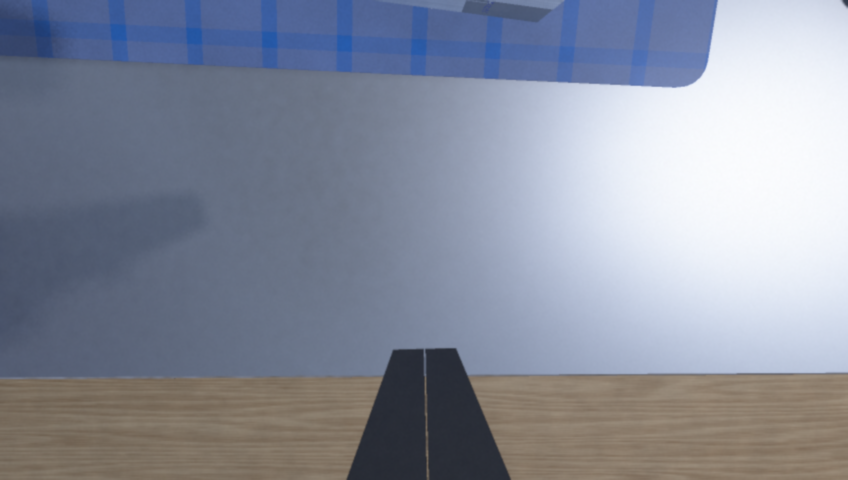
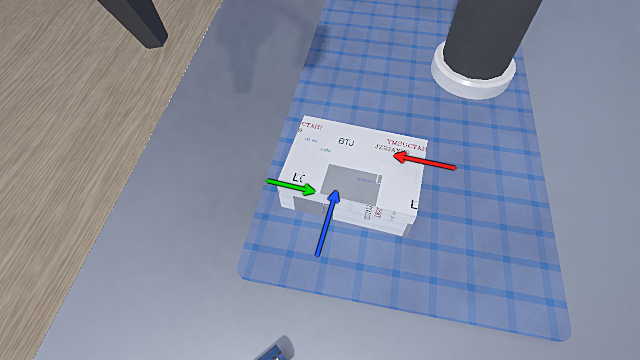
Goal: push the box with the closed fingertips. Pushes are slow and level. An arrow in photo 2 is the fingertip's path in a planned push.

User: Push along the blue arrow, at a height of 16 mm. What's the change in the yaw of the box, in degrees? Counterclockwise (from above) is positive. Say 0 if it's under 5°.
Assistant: -9
